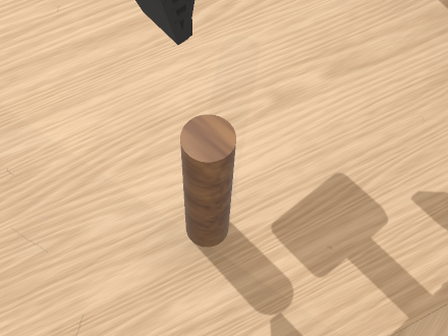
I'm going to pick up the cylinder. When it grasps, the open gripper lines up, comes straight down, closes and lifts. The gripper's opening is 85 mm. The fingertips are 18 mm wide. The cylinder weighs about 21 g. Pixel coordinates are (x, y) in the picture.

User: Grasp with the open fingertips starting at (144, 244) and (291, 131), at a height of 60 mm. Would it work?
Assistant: Yes.
